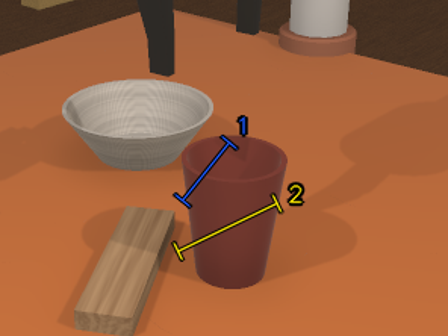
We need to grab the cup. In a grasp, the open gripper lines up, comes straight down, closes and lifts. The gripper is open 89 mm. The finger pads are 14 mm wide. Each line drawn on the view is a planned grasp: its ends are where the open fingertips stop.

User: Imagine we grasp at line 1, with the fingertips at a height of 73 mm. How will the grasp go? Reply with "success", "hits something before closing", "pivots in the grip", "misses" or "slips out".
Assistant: success
